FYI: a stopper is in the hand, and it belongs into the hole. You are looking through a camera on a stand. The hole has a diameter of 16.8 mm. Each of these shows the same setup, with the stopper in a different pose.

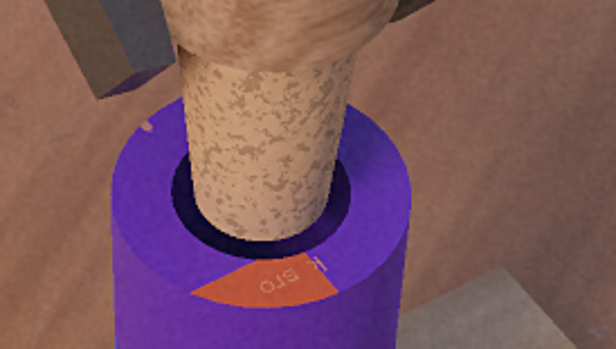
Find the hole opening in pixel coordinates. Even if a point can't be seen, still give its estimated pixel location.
(261, 190)

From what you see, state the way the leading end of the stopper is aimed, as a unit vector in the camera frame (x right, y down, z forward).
[-0.01, 0.56, 0.83]

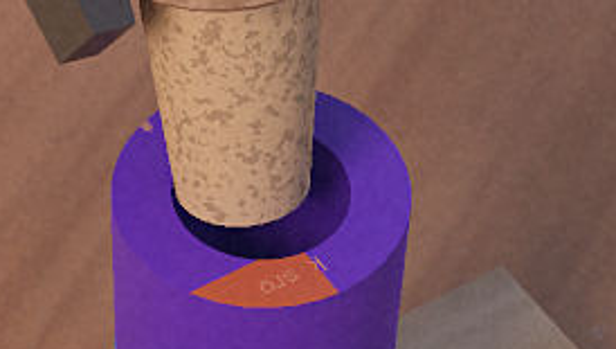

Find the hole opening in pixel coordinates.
(261, 190)

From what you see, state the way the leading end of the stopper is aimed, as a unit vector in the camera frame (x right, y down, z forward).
[0.06, 0.70, 0.71]
